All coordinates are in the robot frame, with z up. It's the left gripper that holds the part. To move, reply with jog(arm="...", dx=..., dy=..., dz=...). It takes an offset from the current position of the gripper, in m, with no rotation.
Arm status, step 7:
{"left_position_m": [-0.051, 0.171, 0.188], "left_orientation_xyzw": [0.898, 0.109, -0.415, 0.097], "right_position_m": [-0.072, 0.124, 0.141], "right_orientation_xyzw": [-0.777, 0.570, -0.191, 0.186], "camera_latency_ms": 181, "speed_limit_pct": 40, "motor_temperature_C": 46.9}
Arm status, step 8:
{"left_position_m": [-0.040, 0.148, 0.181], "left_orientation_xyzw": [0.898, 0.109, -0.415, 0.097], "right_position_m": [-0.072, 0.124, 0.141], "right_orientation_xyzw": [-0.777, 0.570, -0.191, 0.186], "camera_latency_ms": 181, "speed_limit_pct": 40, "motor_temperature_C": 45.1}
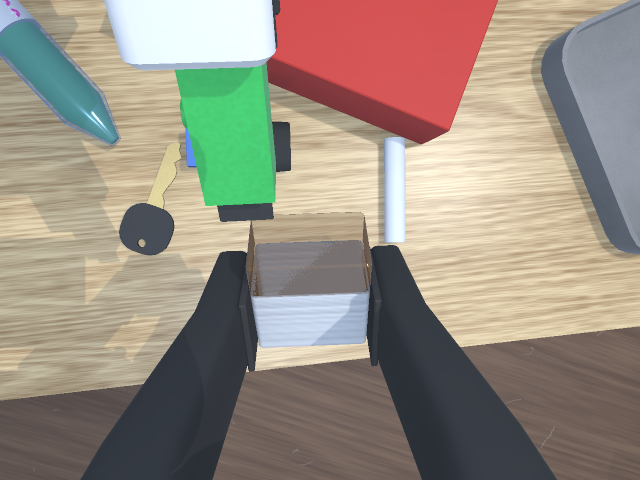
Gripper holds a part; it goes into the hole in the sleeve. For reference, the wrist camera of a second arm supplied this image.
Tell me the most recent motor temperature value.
45.1 C
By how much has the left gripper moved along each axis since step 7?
[0.011, -0.023, -0.007]
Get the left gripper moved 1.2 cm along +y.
jog(arm="left", dx=0.000, dy=0.012, dz=0.000)
